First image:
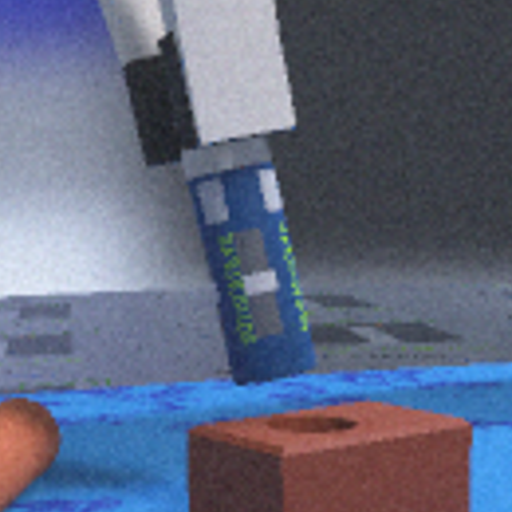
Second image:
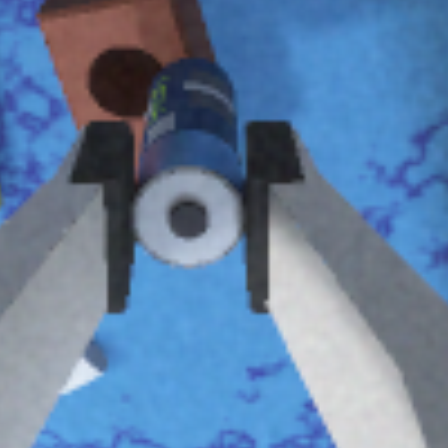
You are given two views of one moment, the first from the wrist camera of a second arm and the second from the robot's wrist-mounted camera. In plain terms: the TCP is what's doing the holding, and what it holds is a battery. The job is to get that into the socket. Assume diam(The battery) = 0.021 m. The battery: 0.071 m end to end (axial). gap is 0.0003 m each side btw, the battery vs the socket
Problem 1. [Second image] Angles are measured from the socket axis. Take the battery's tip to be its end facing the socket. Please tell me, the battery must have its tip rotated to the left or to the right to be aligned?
To the right.

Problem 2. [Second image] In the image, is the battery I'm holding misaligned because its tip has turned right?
No

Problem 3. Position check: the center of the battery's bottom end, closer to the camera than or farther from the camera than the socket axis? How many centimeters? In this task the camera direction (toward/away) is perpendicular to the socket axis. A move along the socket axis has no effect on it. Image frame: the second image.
0.67 cm closer

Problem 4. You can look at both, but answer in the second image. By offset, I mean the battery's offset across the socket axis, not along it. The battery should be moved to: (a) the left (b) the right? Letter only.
a

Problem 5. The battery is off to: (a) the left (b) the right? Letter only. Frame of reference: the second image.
b

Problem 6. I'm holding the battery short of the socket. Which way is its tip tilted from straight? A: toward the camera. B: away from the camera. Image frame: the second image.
B

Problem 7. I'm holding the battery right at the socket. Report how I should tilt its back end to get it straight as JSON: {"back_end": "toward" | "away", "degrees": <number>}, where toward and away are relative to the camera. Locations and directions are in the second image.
{"back_end": "away", "degrees": 11}
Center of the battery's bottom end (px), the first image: (275, 375)
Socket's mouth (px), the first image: (312, 424)
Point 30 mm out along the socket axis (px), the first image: (311, 296)
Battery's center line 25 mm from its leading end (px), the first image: (253, 276)
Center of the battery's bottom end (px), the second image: (192, 97)
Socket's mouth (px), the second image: (127, 83)
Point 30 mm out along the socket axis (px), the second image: (105, 142)
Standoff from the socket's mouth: 0.92 cm
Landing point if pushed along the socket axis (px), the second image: (196, 80)
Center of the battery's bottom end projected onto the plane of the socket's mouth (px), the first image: (276, 413)
